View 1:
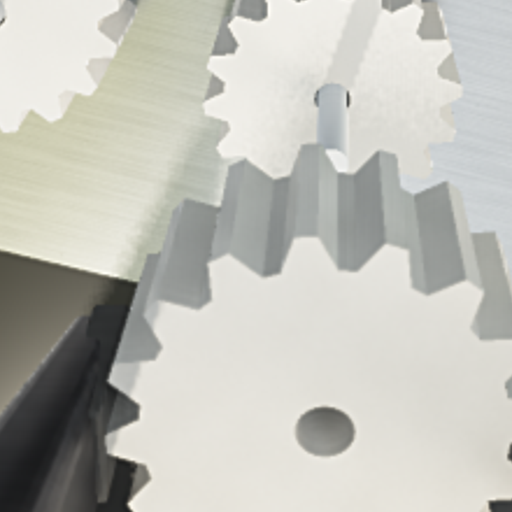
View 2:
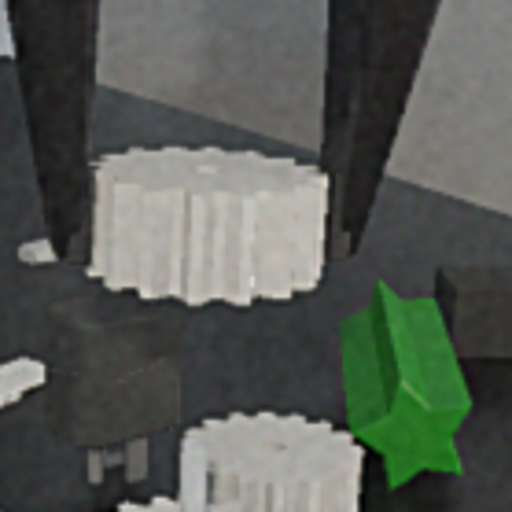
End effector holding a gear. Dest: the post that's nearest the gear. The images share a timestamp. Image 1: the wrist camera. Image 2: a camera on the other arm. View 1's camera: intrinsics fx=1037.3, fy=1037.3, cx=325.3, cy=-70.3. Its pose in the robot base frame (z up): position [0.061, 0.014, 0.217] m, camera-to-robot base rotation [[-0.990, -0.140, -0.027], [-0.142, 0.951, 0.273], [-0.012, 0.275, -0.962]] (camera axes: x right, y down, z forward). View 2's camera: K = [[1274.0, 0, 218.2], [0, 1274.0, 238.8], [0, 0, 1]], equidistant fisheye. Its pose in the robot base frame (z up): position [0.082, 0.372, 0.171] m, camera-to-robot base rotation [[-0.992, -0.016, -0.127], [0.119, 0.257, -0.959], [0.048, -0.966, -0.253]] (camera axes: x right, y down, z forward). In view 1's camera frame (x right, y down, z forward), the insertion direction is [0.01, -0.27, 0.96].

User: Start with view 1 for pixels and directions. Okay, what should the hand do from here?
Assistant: It's lined up and straight, so guide it straight on.
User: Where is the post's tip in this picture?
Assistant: (331, 164)
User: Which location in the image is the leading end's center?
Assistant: (326, 313)
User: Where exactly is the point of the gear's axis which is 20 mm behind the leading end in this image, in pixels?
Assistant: (325, 418)
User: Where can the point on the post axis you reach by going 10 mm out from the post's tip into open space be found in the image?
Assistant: (331, 193)
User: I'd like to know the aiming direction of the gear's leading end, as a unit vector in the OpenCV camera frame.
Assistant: [0.01, -0.27, 0.96]
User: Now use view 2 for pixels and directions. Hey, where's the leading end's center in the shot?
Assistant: (202, 268)
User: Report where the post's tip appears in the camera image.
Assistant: (195, 442)
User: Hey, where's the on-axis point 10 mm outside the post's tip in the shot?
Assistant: (197, 402)
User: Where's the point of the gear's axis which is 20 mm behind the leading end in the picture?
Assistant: (206, 179)
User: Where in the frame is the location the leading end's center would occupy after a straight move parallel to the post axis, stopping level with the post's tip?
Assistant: (194, 442)
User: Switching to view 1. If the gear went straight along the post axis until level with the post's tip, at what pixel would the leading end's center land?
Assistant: (329, 164)
